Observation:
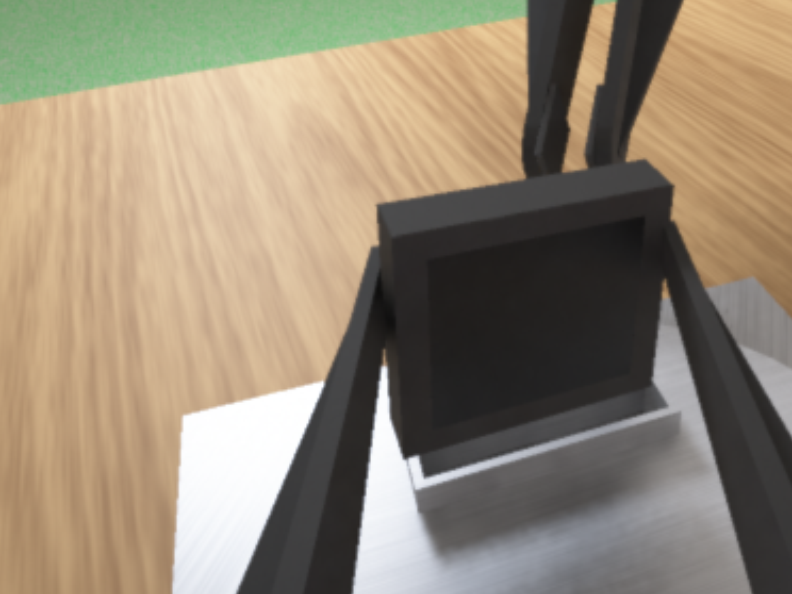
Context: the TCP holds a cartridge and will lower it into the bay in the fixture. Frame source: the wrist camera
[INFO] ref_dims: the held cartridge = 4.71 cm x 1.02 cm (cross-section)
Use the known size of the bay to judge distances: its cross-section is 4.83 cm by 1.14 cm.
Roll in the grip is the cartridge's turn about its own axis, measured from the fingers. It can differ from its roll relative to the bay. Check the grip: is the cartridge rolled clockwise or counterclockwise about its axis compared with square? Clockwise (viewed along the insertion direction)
Counterclockwise
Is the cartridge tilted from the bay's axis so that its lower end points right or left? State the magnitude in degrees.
Left, 3.0°
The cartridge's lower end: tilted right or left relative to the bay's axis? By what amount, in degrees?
Left, 3.0°
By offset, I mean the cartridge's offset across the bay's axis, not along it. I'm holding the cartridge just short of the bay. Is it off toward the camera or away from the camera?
It's off toward the camera.
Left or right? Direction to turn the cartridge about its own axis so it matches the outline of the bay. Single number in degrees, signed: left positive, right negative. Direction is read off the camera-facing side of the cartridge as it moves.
3.9
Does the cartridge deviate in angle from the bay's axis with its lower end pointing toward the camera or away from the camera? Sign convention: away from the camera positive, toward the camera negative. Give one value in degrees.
-0.6
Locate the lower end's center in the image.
(525, 402)
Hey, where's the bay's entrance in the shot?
(543, 419)
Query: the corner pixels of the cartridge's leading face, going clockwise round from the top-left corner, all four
(389, 419), (627, 353), (651, 387), (403, 461)
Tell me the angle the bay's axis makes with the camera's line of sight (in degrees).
44.8°
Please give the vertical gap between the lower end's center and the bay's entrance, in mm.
9.5 mm
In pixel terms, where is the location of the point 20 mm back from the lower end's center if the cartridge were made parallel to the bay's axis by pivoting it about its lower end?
(522, 315)
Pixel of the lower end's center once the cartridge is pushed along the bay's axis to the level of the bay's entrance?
(527, 440)
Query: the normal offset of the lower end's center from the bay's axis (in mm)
5.9 mm
